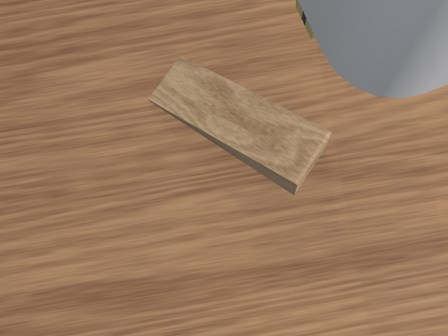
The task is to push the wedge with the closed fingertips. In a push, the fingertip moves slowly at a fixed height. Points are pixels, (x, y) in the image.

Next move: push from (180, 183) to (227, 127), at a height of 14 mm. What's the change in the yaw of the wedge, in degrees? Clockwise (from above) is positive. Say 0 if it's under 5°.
19
